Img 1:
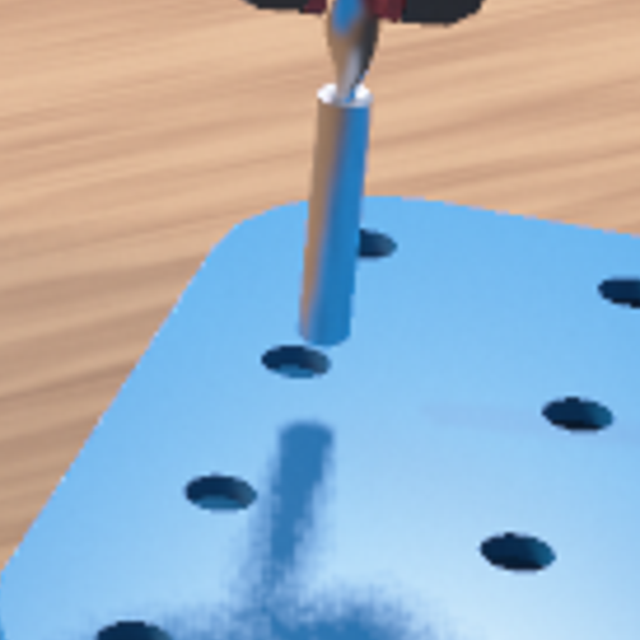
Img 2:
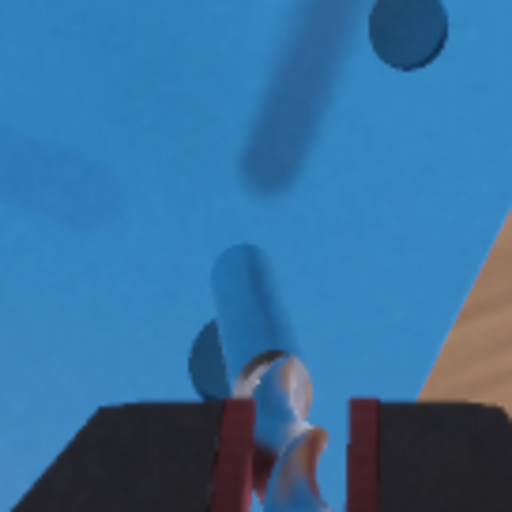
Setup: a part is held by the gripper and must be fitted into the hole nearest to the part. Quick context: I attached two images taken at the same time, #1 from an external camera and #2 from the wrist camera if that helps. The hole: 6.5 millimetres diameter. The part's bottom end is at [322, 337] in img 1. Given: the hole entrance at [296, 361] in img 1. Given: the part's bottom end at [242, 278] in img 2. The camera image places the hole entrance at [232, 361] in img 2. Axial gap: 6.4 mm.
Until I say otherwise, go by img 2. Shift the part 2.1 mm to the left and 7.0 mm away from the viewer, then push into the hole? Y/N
Yes. It's already straight, so go ahead.
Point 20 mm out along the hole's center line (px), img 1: [314, 169]
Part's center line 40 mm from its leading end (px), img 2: [300, 499]
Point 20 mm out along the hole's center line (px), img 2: [254, 463]
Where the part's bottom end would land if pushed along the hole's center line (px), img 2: [235, 253]
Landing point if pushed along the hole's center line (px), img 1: [317, 398]
